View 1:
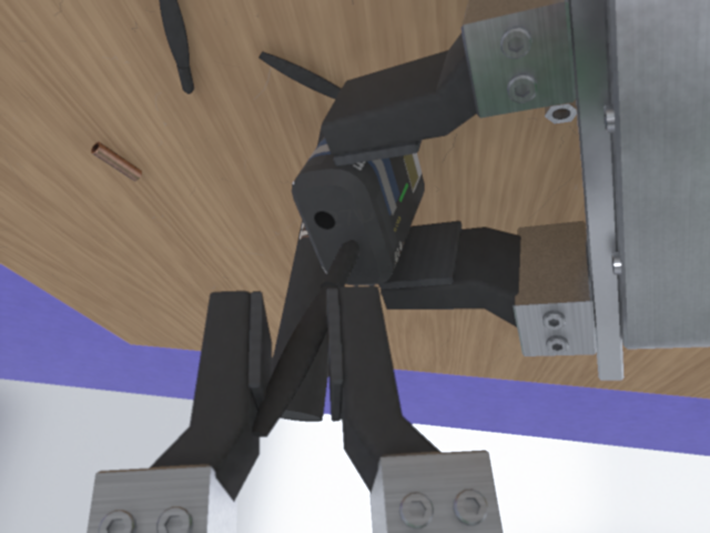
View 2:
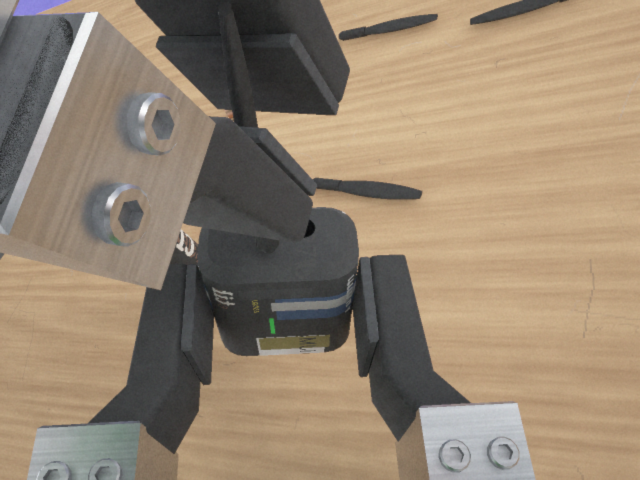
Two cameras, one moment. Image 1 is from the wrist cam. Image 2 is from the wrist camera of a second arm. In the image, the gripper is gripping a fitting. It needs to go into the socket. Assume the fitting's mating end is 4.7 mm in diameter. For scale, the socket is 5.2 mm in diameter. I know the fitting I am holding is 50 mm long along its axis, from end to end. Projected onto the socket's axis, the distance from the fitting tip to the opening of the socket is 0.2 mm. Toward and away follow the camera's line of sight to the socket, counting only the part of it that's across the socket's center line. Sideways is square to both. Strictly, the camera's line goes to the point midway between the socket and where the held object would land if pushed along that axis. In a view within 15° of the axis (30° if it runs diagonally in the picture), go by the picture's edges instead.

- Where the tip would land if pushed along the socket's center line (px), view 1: [353, 243]
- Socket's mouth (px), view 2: [302, 227]
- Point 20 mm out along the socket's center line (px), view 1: [290, 279]
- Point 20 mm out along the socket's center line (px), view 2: [301, 159]
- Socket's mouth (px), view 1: [324, 220]
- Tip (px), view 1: [353, 244]

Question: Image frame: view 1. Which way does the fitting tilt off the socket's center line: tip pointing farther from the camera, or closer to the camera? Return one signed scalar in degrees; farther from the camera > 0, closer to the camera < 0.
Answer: -3

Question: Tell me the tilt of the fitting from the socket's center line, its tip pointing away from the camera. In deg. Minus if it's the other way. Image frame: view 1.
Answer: -3
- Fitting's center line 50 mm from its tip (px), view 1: [259, 433]
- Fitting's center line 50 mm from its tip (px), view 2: [225, 10]
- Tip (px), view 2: [269, 248]
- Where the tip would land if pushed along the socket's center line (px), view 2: [269, 248]

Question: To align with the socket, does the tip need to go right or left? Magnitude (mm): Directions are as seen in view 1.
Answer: Left, 8.2 mm

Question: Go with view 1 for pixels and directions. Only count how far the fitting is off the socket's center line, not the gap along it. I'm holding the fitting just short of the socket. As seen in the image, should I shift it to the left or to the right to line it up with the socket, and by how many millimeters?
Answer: To the left, 8.2 mm
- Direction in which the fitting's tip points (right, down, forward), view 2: [0.04, 0.60, 0.80]

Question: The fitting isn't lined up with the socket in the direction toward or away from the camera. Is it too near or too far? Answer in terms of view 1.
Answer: Too far

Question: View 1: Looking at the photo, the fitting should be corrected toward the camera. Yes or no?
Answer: Yes

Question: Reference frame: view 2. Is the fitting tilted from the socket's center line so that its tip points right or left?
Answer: Right
